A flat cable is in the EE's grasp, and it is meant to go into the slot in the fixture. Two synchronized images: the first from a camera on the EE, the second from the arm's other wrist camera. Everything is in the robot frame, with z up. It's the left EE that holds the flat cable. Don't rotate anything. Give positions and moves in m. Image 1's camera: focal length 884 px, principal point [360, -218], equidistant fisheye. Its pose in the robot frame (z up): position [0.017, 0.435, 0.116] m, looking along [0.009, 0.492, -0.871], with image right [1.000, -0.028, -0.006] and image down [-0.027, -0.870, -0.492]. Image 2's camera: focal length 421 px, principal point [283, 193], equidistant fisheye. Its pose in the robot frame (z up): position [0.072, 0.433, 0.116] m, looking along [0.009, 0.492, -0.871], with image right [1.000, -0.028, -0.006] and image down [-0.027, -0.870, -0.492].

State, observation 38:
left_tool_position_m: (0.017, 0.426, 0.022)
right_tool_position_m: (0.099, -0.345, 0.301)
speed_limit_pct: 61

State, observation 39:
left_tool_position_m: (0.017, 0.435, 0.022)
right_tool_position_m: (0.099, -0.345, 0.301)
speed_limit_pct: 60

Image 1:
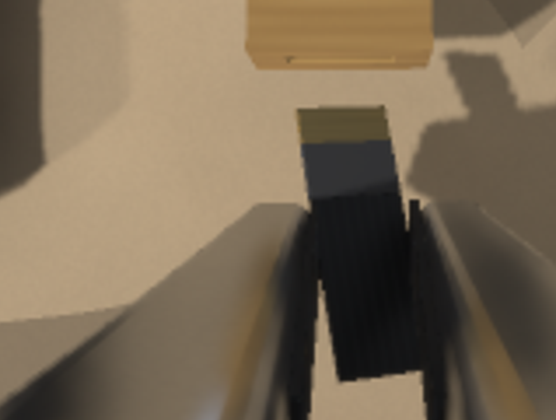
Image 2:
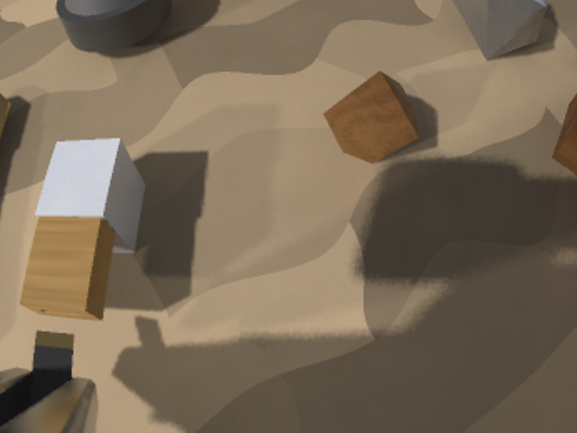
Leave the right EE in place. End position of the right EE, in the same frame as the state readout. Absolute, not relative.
(0.099, -0.345, 0.301)
